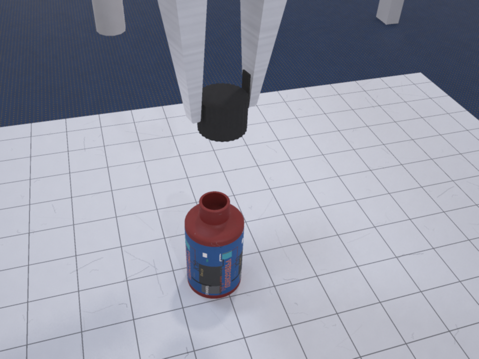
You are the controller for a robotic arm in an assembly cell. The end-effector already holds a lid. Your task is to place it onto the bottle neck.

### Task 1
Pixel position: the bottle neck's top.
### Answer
(214, 201)
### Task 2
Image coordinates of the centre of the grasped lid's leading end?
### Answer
(222, 127)
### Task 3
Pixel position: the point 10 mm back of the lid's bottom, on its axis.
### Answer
(222, 112)
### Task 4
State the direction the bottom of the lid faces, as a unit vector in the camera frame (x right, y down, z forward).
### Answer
[-0.04, 0.76, 0.65]
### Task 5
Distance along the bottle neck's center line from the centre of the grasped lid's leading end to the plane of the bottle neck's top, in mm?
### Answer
58 mm
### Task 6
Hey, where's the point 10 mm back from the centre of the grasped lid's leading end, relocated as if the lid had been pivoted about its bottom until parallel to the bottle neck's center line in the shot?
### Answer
(222, 112)
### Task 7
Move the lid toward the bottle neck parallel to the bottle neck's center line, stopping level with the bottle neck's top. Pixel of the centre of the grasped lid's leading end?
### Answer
(221, 203)
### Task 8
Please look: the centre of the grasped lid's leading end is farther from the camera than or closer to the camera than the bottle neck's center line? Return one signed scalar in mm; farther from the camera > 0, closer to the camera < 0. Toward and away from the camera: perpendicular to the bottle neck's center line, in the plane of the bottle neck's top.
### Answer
-2
